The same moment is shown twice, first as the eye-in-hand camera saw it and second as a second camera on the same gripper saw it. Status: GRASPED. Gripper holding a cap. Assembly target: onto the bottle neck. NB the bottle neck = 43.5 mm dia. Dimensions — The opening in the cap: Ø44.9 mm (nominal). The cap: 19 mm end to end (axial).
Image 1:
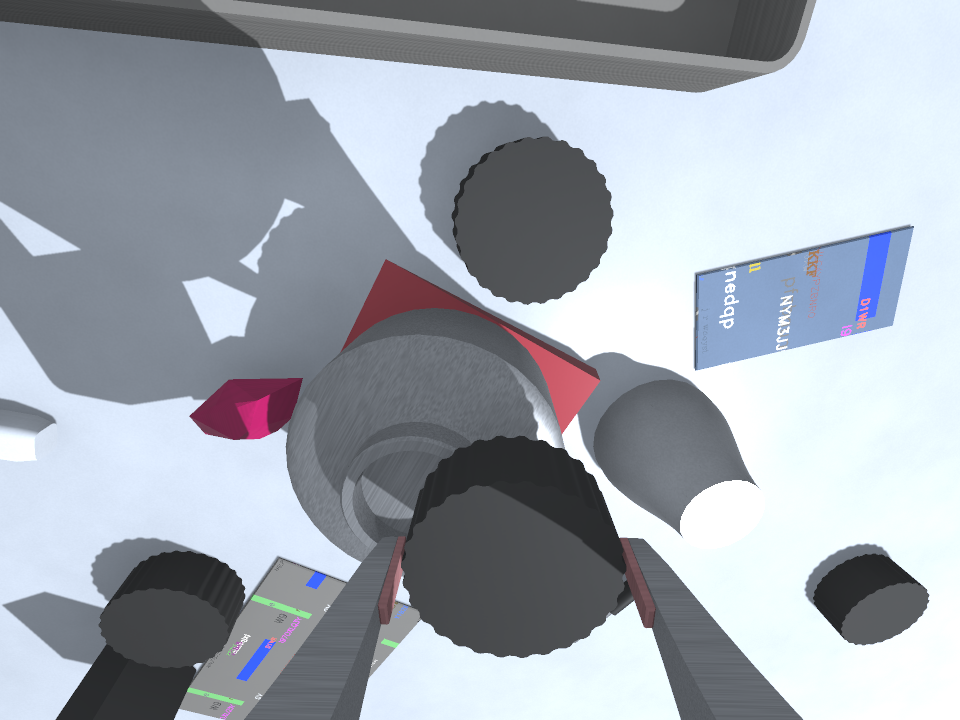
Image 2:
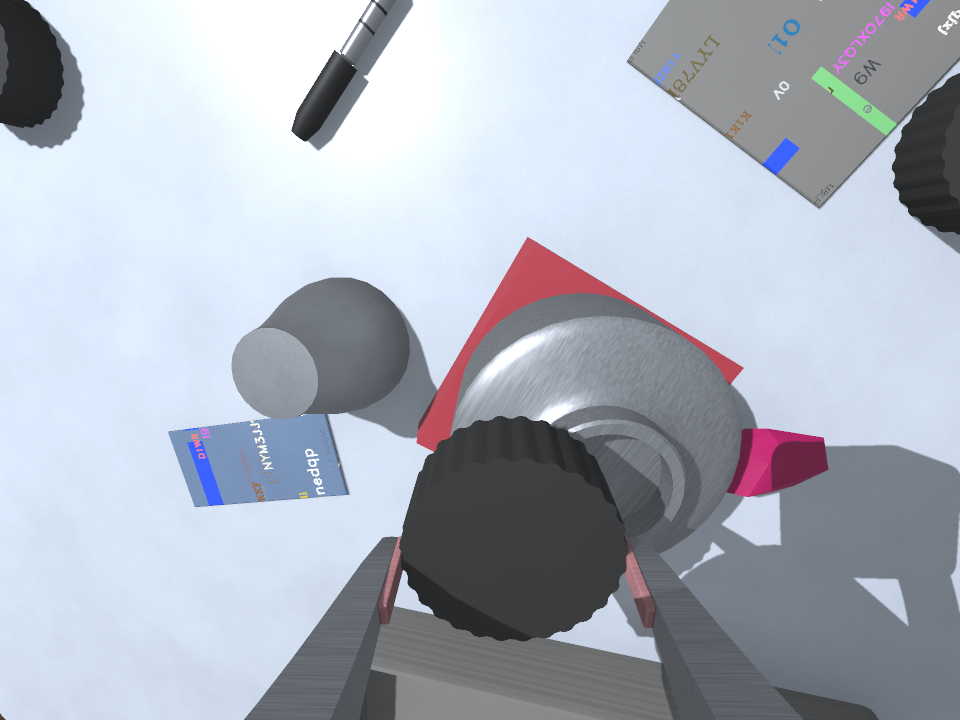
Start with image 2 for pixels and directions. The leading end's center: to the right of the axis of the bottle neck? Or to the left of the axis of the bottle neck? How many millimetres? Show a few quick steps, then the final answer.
Leading end at (510,502), bottle neck at (606,492)
Gap along the axis ≈ 5.0 mm
Pushed straight on, it lands at (509,491)
Its miss has a component of 94.5 px left
Scale that way ≈ 3.66 px/mm
Offset = 94.5 / 3.66 = 25.8 mm
=> Left, 25.8 mm

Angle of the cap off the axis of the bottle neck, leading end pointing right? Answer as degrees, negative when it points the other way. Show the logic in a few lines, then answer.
Leading end at (510,502)
10 mm back along its center line: (511,528)
If it were straight, that would be at (511,528)
The difference has a component of 0.0 px right
At about 4.08 px/mm, that's 0.0 / 4.08 = 0.0 mm
Its back end leans asin(0.0 / 10) = 0° that way
=> 0
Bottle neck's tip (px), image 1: (415,506)
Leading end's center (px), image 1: (509,519)
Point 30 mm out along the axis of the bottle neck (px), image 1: (391,594)
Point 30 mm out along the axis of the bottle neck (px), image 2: (641,580)
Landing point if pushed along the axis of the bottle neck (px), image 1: (509,507)

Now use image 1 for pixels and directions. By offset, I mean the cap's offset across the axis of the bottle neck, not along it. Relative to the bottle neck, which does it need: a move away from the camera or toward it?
away

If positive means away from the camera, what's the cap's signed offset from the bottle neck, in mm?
-3.1 mm
